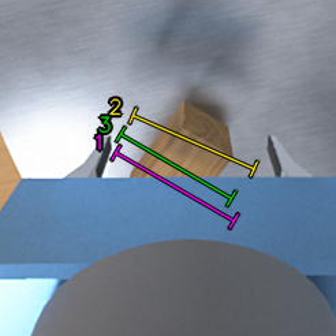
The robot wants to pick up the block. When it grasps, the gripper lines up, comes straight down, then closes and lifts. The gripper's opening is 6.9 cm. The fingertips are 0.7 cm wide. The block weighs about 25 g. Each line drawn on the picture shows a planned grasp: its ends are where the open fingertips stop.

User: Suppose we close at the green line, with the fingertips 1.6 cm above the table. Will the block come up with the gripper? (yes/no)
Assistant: yes
